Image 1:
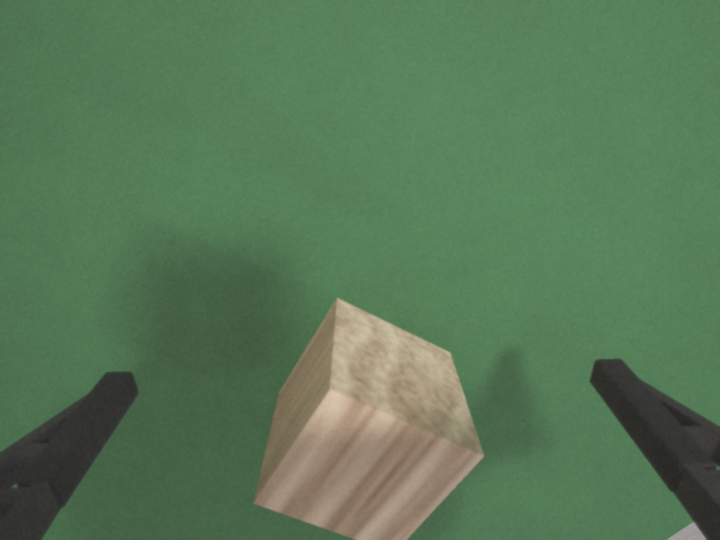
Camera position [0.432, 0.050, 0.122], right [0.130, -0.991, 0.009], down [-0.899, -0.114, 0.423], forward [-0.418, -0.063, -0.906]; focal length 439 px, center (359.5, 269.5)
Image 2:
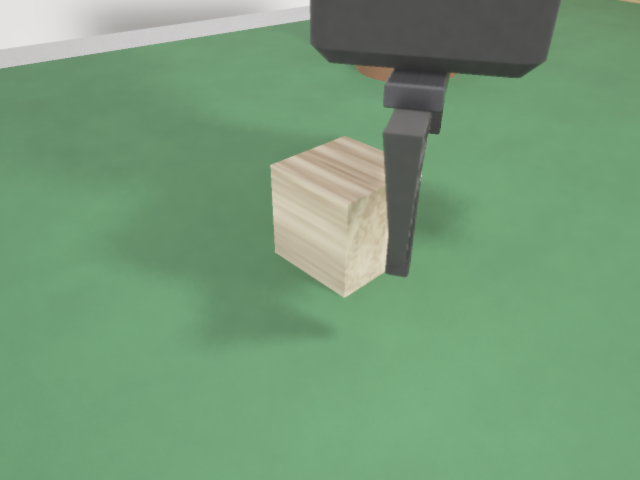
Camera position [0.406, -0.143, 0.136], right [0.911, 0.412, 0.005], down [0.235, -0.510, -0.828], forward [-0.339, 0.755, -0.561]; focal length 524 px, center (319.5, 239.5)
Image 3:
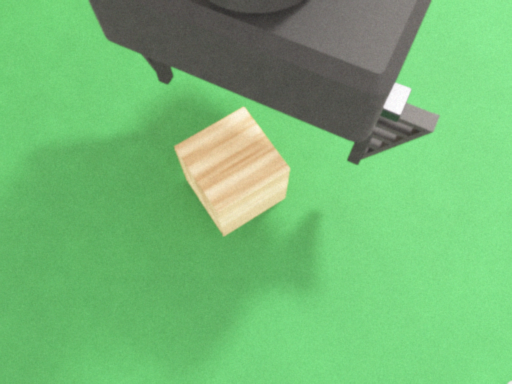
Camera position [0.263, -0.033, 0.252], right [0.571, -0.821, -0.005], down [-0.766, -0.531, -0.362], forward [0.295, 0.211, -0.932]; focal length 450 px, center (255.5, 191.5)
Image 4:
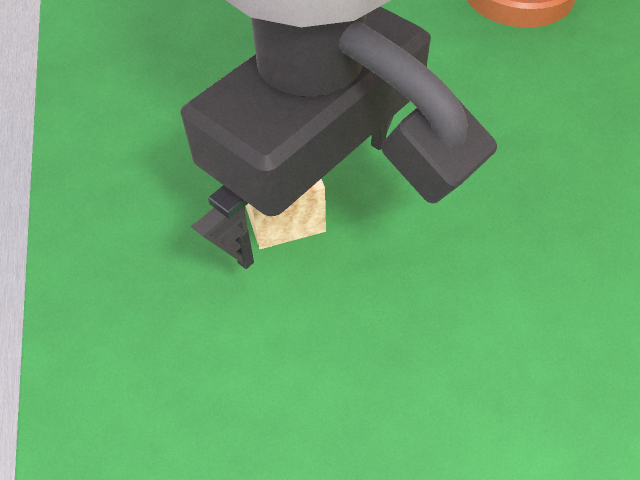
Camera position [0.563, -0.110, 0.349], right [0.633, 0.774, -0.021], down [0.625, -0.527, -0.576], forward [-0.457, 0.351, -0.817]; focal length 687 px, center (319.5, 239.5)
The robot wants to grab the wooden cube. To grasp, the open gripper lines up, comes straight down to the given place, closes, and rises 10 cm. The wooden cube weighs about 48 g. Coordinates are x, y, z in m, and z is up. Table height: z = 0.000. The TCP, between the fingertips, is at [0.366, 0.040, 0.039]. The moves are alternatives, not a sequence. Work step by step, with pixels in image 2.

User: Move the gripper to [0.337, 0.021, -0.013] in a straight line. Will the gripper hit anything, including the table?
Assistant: Path of the gripper's tip: [418, 185] to [330, 294]
Height above the table: 0.039 m to -0.013 m
After 0.047 m, a finger hits the table at [317, 374].
Answer: Yes.

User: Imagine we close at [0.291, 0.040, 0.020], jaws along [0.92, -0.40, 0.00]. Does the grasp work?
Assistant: Open fingertips: [195, 151] and [336, 236]
Their height above the table: 0.020 m
Way in: a finger hits the wooden cube at [333, 189].
Answer: No
